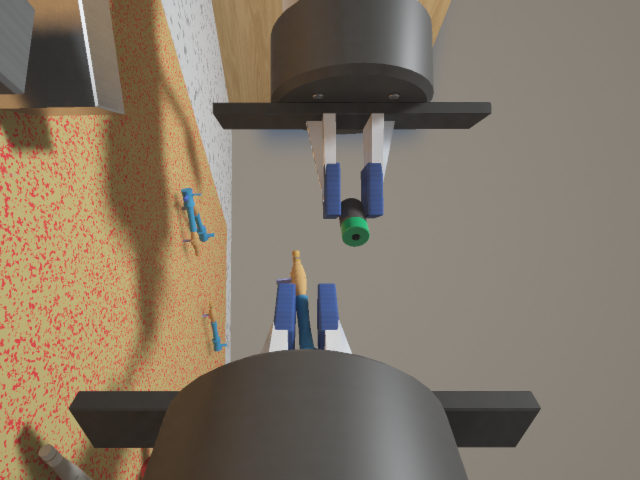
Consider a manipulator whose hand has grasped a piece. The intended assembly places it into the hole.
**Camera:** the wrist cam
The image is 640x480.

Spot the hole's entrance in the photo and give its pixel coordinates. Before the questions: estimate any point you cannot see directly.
(355, 237)
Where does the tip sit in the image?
(295, 252)
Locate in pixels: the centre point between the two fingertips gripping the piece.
(306, 300)
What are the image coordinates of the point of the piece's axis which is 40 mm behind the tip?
(305, 333)
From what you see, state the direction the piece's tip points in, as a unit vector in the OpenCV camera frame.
[-0.12, -0.77, 0.63]
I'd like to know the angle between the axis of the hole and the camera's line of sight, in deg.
42 degrees
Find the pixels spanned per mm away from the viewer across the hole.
1.6
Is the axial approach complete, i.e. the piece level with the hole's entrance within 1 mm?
yes
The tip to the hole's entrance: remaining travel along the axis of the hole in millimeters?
0.5 mm
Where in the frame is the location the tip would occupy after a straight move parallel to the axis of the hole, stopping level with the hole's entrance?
(295, 251)
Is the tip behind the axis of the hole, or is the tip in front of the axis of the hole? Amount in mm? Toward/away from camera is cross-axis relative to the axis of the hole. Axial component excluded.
behind, 5.9 mm
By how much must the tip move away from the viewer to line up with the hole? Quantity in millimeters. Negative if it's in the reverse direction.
-5.9
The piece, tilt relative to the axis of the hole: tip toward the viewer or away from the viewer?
toward
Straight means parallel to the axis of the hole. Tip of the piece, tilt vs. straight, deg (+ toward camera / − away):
11°
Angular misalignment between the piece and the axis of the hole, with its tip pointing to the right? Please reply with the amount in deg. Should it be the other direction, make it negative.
-4
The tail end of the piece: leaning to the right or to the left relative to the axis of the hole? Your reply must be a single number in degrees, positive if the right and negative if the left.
4
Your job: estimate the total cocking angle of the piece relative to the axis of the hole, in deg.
12 degrees
